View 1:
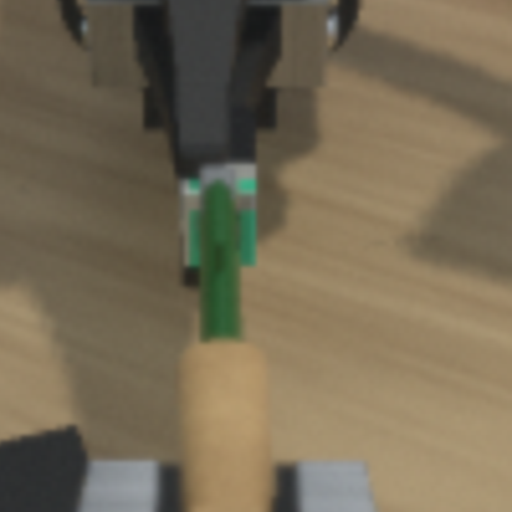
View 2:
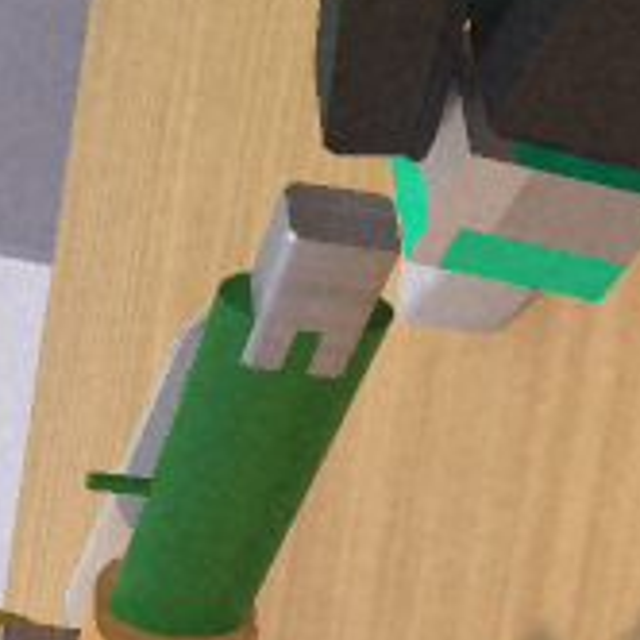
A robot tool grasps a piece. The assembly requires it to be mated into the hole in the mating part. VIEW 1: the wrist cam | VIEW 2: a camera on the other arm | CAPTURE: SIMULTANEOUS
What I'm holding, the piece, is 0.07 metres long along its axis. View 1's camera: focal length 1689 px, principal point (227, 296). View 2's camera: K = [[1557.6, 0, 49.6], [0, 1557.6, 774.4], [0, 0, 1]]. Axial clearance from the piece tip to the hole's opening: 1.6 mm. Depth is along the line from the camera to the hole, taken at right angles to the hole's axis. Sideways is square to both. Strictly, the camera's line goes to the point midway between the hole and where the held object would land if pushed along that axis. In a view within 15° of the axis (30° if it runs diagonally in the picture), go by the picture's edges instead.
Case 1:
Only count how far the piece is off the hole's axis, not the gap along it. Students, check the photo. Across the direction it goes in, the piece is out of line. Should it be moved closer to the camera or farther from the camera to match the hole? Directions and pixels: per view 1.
Farther

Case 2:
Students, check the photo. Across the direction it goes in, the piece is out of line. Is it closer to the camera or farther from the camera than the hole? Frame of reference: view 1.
Closer

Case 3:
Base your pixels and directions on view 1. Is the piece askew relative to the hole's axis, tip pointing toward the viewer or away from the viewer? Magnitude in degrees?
toward, 5 degrees
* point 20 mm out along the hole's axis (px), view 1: (218, 327)
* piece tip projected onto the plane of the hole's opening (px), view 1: (217, 179)
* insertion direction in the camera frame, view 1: [0.00, -0.55, 0.83]
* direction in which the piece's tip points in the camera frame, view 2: [0.17, -0.48, -0.86]

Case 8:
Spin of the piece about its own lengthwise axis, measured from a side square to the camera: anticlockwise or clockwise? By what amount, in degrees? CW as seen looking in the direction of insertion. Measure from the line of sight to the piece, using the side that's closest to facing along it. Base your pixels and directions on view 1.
Can't tell exactly from this view: somewhere between 19 degrees clockwise and 9 degrees anticlockwise. I'd look again from closer, or from another side.
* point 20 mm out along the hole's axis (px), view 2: (322, 472)
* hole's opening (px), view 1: (219, 230)
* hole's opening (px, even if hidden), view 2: (487, 222)

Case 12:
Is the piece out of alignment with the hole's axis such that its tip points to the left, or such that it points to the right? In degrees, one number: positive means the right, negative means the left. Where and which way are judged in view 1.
-1

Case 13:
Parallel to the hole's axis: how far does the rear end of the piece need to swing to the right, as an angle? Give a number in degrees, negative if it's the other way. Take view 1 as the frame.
-1
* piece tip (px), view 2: (343, 216)

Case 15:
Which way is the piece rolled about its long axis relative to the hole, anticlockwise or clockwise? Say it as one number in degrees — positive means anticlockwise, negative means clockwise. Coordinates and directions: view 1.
0
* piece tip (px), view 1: (217, 186)
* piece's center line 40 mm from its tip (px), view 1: (223, 424)
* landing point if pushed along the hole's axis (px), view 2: (357, 190)
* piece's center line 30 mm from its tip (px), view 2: (192, 573)
